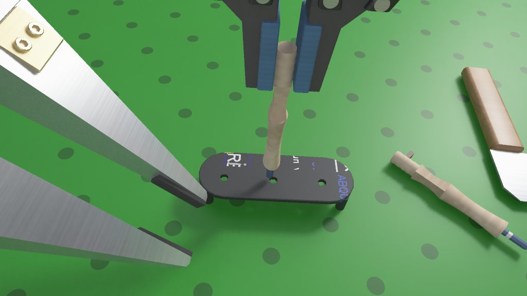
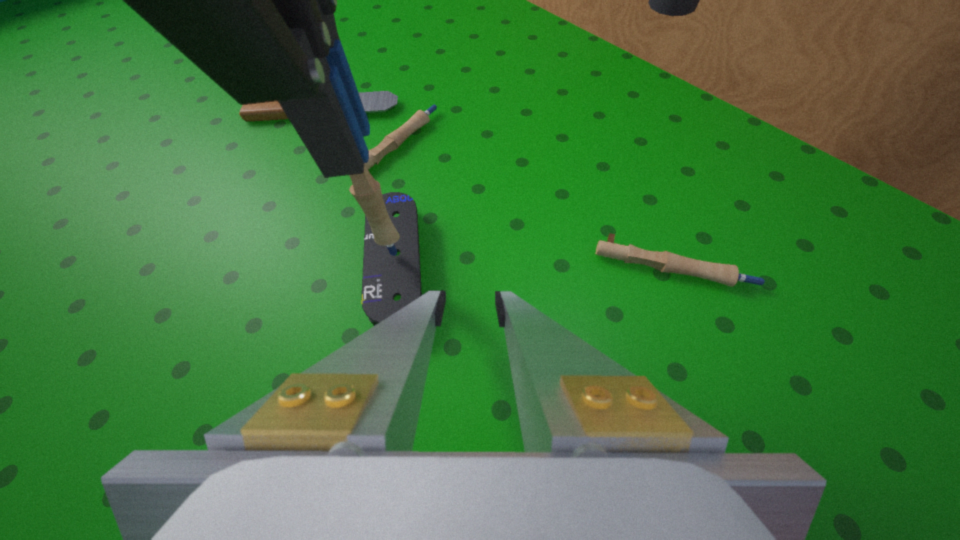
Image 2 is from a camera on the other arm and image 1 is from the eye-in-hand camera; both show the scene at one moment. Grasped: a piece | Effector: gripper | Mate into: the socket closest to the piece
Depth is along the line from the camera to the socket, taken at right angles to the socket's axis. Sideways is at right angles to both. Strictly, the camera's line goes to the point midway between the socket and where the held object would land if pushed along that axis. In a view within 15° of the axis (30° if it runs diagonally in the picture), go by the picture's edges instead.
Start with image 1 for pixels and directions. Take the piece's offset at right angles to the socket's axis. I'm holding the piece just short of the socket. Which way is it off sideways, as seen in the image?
Left.
